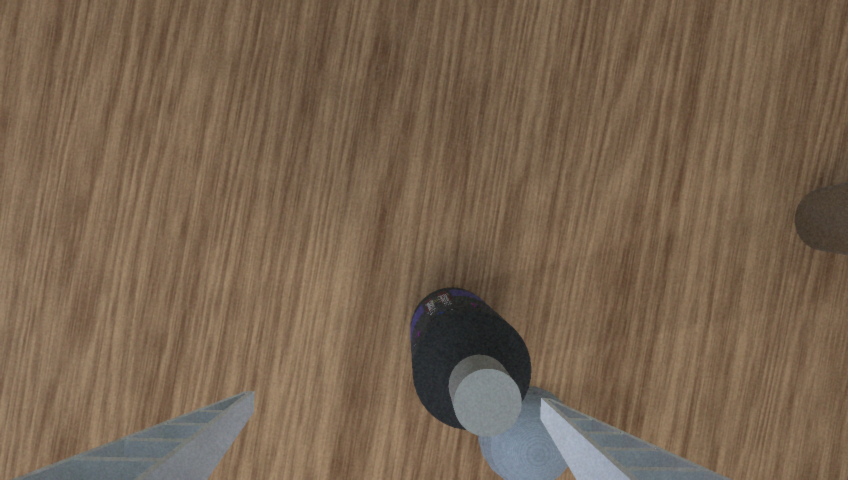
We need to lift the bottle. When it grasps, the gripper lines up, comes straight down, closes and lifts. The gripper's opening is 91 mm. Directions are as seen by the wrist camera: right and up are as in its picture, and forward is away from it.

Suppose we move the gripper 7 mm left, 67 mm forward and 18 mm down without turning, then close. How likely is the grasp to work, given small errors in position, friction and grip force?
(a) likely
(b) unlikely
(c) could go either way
b

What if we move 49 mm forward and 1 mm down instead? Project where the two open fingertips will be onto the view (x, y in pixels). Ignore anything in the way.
[295, 364] and [513, 370]

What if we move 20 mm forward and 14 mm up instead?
[273, 343] and [527, 350]

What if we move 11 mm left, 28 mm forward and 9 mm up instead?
[248, 353] and [493, 359]

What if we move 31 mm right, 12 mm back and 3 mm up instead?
[347, 406] and [655, 413]
